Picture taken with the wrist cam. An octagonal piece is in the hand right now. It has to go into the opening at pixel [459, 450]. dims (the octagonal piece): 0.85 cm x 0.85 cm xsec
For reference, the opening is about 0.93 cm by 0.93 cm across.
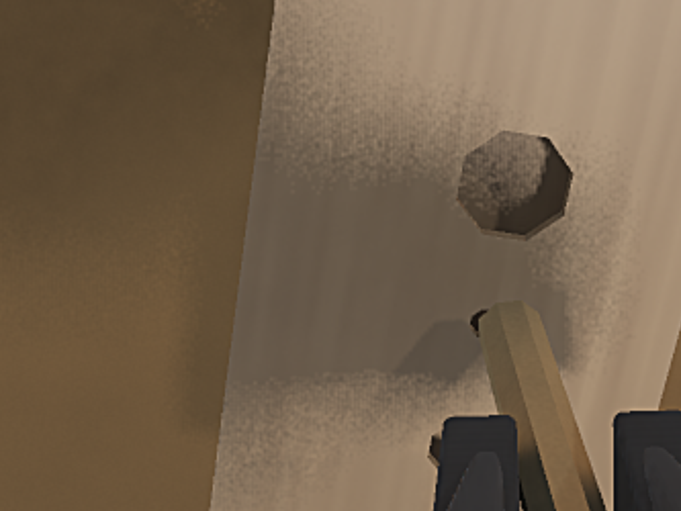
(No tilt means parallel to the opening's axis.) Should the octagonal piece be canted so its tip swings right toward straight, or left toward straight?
Right
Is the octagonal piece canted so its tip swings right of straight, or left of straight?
Left
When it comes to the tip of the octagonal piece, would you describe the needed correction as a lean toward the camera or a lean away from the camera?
Away
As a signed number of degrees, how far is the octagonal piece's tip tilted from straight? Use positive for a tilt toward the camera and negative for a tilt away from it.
+10.9°
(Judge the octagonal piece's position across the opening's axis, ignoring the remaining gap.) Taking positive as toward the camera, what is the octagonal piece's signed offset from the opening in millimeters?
+25 mm
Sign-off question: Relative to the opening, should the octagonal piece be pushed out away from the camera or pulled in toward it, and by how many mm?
Out away from the camera, 25 mm
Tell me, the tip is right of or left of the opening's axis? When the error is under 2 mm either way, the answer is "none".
Right
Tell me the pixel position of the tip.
(508, 326)
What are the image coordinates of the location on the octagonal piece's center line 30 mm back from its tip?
(554, 481)
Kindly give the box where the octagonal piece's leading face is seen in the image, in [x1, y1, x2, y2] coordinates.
[478, 300, 538, 351]
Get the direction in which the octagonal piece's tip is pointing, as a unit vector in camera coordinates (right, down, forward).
[-0.15, -0.49, 0.86]
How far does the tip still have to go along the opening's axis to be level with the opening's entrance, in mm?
9 mm
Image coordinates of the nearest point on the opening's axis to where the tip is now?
(462, 485)
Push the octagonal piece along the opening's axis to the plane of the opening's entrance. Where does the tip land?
(502, 297)
